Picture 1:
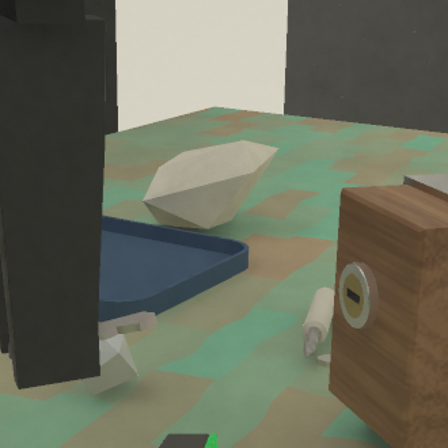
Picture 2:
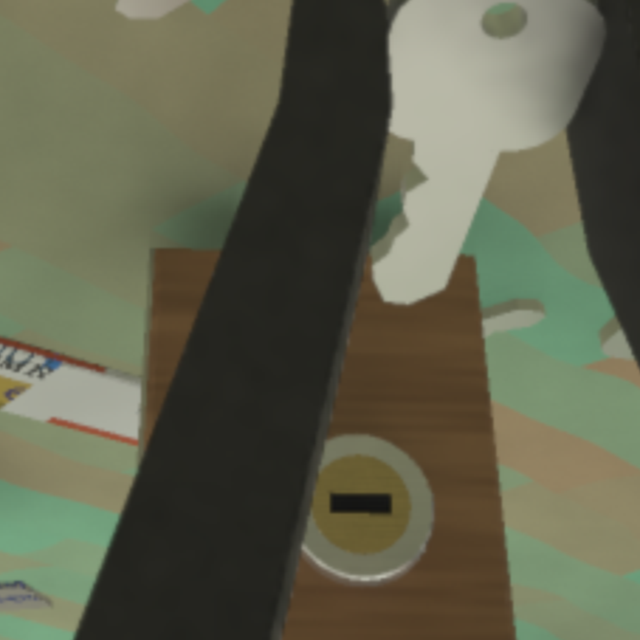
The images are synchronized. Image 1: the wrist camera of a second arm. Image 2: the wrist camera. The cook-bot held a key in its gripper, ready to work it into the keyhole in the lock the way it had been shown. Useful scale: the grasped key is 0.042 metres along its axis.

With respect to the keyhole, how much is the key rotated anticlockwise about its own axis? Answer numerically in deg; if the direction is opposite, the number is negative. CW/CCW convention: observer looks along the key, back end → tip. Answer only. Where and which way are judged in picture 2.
0.0

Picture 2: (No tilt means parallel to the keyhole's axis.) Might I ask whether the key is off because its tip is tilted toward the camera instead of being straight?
Yes

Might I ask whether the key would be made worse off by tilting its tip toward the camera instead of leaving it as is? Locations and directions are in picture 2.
Yes

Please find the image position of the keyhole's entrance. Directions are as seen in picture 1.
[353, 296]

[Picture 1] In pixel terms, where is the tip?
[156, 318]

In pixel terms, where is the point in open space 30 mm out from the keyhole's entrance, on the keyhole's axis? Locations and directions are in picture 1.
[268, 304]

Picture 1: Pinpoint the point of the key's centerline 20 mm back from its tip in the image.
[88, 335]

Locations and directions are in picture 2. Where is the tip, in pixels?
[395, 293]

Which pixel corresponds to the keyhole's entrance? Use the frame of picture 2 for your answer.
[360, 503]

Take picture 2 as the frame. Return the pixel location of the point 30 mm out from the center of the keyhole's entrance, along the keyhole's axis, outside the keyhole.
[380, 424]

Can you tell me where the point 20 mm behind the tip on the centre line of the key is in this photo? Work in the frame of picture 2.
[445, 158]

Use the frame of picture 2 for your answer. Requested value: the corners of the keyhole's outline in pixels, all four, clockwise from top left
[329, 492], [391, 494], [392, 514], [329, 512]

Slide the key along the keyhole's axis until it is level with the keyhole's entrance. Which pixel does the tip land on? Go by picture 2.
[346, 505]

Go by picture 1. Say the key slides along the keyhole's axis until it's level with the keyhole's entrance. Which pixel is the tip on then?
[356, 297]

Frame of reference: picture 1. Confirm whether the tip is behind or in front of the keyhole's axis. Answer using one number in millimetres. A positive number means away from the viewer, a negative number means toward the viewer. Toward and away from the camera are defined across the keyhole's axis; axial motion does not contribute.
-2.1

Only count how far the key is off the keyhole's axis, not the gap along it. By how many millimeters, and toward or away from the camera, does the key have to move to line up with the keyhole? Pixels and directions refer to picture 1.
2.1 mm away from the camera.
